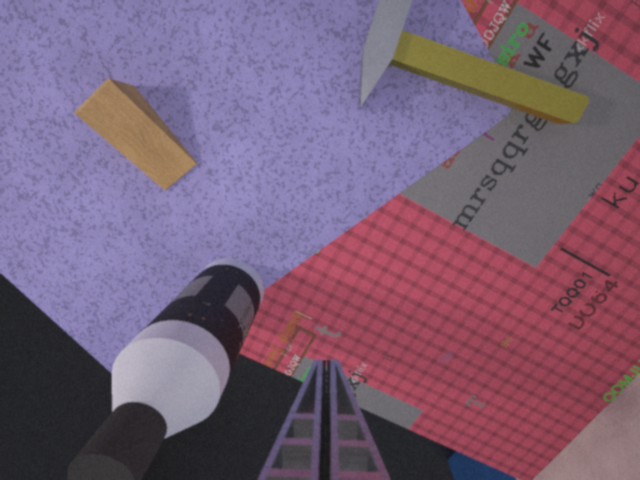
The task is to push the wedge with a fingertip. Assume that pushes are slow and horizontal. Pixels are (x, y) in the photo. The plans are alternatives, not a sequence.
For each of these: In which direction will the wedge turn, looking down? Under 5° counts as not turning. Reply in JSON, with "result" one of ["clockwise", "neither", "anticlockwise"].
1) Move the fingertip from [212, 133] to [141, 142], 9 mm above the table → {"result": "clockwise"}
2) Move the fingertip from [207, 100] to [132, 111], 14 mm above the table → {"result": "anticlockwise"}
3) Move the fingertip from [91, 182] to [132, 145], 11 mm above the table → {"result": "anticlockwise"}
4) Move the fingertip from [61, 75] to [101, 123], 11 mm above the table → {"result": "anticlockwise"}
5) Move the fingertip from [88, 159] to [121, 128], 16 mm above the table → {"result": "clockwise"}
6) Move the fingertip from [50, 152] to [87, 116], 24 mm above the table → {"result": "clockwise"}
